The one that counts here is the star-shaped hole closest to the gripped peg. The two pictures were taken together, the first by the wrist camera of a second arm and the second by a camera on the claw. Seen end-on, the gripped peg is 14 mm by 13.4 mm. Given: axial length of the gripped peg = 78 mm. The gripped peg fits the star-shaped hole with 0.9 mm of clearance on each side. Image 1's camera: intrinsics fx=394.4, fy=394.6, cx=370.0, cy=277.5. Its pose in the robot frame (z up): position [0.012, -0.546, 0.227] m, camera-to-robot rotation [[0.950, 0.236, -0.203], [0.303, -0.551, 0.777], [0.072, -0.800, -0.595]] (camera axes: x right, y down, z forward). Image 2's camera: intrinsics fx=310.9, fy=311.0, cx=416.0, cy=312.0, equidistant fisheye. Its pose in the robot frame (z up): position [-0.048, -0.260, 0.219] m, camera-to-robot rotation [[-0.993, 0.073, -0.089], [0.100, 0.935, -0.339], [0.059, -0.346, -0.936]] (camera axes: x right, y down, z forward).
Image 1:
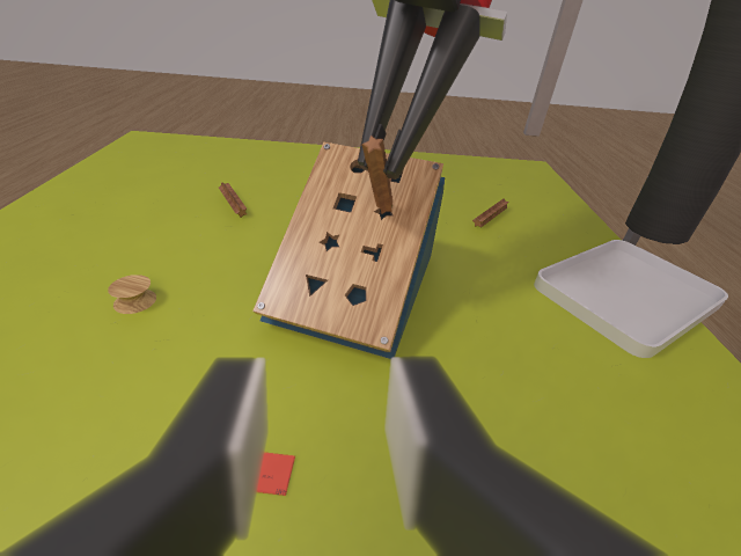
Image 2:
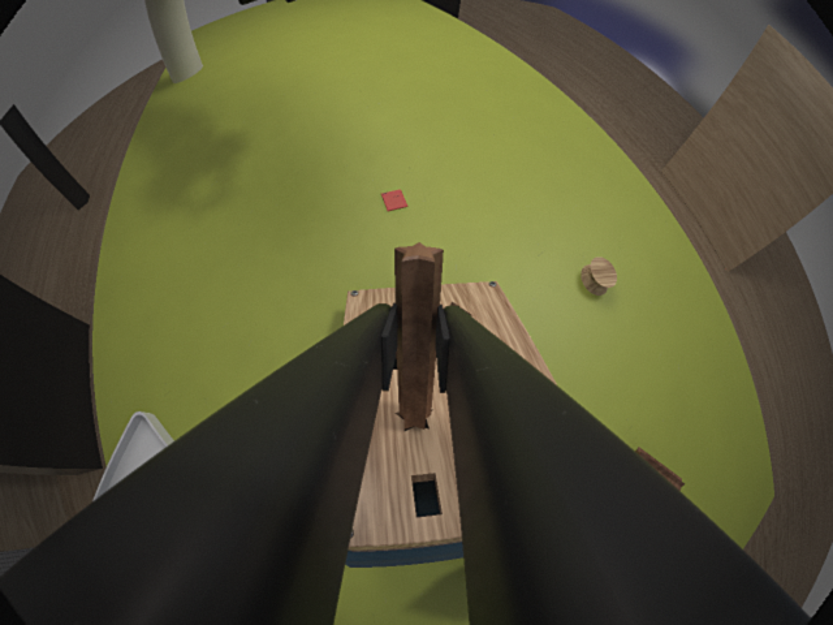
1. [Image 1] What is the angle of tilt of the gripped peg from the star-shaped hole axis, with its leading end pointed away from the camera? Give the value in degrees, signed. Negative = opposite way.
1
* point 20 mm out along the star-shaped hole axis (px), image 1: (382, 197)
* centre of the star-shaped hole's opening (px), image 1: (384, 210)

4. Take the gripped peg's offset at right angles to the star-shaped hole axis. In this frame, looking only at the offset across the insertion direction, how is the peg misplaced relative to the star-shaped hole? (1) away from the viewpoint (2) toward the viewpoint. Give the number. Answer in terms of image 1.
1
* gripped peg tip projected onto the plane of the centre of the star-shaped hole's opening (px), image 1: (385, 208)

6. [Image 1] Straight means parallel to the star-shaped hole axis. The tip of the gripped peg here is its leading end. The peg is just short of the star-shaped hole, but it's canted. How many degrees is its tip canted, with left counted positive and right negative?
-2°

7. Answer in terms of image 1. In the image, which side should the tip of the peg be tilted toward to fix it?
Left
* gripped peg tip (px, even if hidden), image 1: (385, 207)
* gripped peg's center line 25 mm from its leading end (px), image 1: (382, 190)
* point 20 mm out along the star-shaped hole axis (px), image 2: (414, 388)

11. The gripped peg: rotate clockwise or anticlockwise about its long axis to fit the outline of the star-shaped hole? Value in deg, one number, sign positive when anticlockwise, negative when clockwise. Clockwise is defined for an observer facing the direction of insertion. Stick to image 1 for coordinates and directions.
8
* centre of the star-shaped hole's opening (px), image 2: (414, 416)
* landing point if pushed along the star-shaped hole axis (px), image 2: (414, 421)

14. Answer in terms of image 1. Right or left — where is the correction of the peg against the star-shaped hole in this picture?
Left
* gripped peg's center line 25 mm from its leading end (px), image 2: (415, 381)
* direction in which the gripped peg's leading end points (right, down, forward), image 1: [0.14, 0.35, 0.93]
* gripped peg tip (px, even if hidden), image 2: (414, 419)

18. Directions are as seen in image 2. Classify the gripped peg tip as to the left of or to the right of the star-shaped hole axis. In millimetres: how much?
0 mm

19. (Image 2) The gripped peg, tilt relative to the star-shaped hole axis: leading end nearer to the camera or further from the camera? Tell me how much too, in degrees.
1° nearer
